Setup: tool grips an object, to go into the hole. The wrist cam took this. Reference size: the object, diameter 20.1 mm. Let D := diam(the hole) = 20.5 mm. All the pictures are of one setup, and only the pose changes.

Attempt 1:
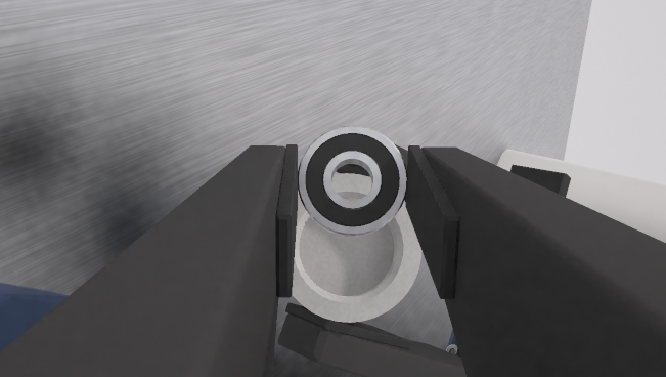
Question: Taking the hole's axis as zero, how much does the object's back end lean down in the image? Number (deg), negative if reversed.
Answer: 0

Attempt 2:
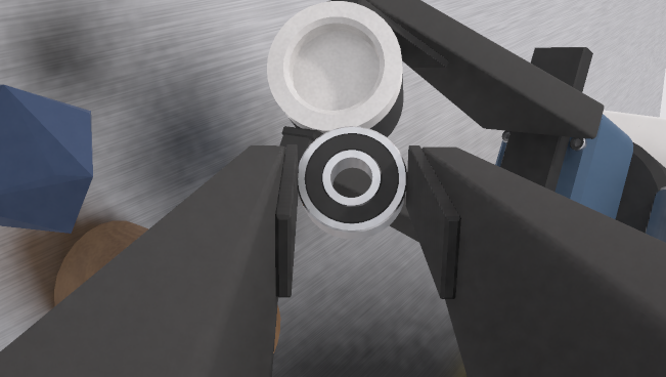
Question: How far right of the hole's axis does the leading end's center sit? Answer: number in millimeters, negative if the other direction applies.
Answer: 5.2
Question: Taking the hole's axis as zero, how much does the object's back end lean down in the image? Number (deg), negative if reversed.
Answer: -8

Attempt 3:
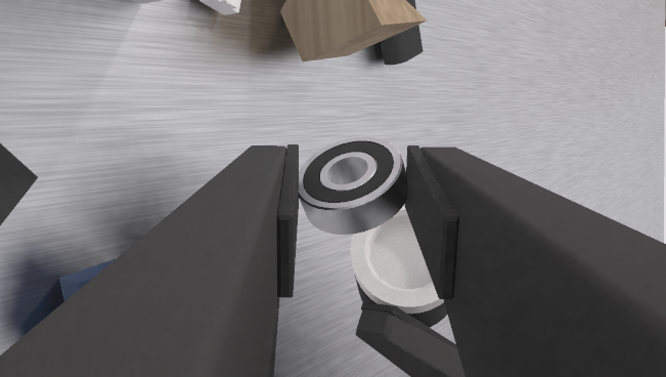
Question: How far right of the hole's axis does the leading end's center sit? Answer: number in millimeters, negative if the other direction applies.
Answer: -10.2
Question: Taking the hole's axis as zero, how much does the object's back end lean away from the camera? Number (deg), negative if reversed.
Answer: 26
